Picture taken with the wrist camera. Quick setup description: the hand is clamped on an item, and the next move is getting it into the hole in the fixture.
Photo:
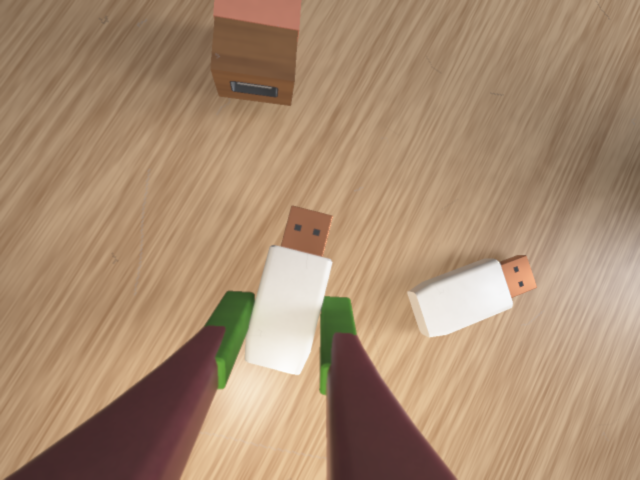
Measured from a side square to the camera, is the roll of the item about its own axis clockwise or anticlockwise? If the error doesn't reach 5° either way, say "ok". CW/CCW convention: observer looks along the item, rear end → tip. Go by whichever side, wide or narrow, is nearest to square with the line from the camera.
ok
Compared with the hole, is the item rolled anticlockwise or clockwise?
anticlockwise
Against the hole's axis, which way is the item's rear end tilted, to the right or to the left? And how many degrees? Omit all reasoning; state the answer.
left, 10.8°
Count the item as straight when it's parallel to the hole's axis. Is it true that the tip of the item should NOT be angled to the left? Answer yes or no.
no
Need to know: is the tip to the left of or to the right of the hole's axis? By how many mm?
right, 19 mm
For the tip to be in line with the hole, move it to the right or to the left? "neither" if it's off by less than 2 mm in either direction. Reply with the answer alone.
left
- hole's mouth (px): (254, 89)
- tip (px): (312, 211)
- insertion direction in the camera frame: [0.06, -1.00, 0.06]
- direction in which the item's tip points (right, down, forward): [0.24, -0.97, 0.09]
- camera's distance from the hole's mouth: 10.2 cm
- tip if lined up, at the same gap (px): (245, 207)
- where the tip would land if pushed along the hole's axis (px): (319, 95)
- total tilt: 10.9°
